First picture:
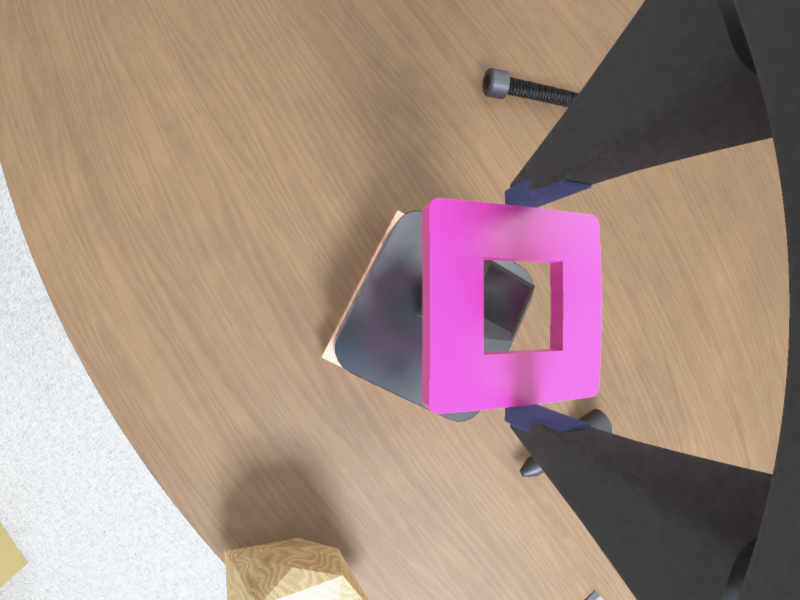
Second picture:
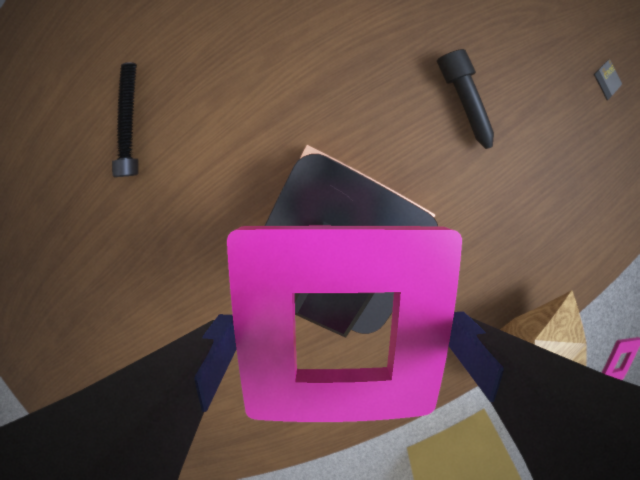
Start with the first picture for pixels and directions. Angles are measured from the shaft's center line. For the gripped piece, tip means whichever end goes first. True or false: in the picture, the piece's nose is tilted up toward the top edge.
True
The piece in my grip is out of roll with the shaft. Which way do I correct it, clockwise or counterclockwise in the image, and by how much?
Clockwise, by 27°.
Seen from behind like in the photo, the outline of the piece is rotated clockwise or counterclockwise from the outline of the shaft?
counterclockwise
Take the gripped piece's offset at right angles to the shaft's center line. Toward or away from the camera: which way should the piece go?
Away from the camera
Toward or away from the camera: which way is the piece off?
Toward the camera
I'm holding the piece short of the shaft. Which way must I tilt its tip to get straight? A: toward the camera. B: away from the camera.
B
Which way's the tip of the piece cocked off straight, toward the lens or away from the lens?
Toward
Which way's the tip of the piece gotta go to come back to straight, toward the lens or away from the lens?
Away
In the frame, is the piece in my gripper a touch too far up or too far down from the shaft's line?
down
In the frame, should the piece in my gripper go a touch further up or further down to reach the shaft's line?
up
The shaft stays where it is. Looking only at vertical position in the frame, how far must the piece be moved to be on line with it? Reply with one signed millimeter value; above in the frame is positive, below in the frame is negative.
+2.6 mm
